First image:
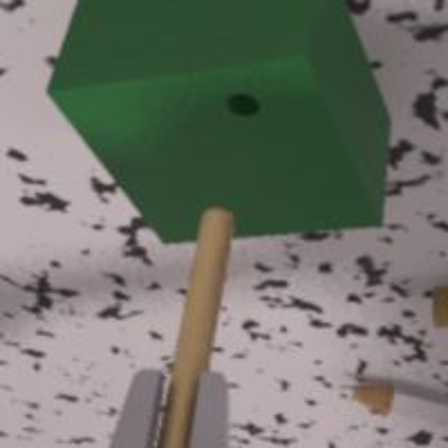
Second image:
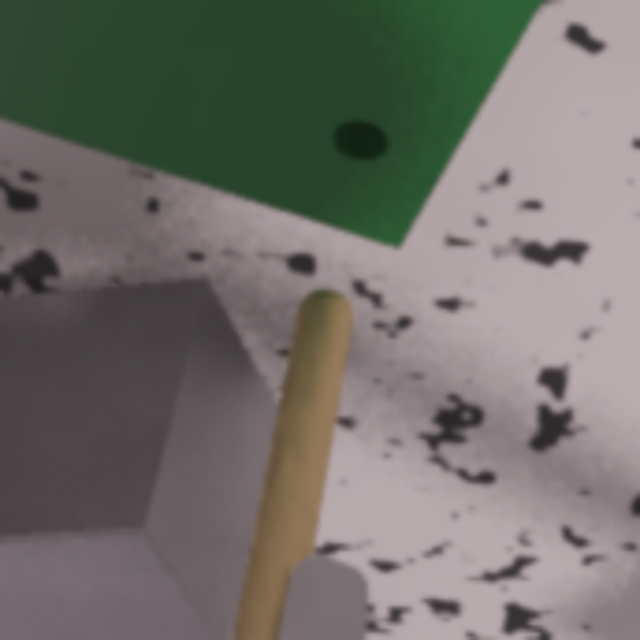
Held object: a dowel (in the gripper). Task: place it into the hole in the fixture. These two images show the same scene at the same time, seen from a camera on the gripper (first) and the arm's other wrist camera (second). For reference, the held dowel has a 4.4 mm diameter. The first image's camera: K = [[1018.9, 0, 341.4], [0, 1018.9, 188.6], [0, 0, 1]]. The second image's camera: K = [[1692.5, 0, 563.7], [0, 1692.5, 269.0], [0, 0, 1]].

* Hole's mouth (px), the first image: (243, 105)
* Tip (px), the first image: (220, 209)
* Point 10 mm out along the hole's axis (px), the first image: (231, 162)
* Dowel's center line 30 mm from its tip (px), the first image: (179, 427)
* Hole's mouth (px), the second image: (360, 141)
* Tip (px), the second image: (329, 294)
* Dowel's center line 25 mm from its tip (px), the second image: (277, 578)
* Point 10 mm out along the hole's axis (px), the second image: (344, 228)
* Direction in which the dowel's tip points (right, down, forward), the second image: [0.05, -0.77, 0.64]
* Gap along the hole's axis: 17.5 mm
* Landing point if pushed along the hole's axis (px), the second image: (359, 136)
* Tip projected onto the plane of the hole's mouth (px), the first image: (240, 107)
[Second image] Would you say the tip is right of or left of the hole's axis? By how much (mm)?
Left, 0.2 mm
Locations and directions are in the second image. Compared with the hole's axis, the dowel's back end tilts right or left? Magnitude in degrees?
0°
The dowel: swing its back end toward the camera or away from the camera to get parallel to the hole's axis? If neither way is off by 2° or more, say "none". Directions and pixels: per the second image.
none
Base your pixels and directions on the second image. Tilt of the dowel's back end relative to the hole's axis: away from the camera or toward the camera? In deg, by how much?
Away, 1°
